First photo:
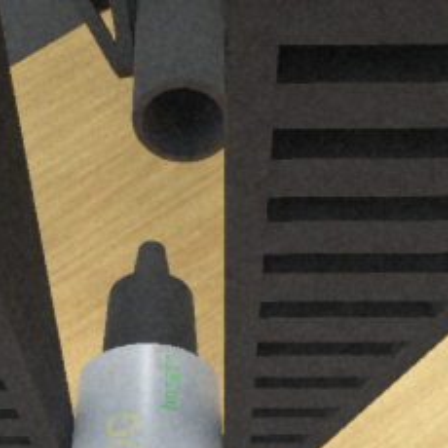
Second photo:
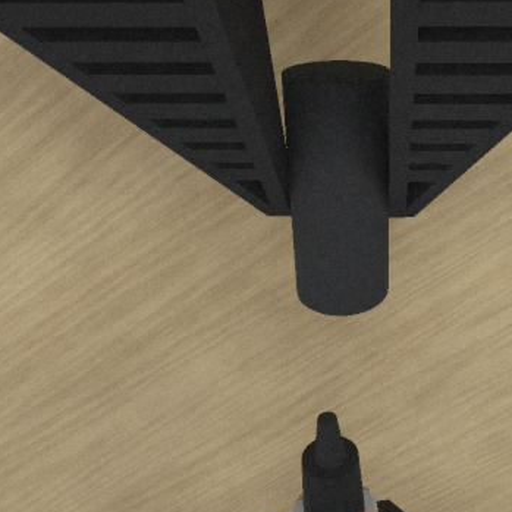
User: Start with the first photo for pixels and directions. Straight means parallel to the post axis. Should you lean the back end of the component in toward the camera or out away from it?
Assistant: away
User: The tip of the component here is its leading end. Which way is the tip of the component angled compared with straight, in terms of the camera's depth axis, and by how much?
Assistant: Away from the camera, 5.7°
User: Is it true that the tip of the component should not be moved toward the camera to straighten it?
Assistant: No
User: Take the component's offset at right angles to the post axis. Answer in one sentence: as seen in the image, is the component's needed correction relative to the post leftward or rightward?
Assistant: Its needed correction is leftward.
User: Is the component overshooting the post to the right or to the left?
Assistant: right
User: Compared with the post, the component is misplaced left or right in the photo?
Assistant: Right
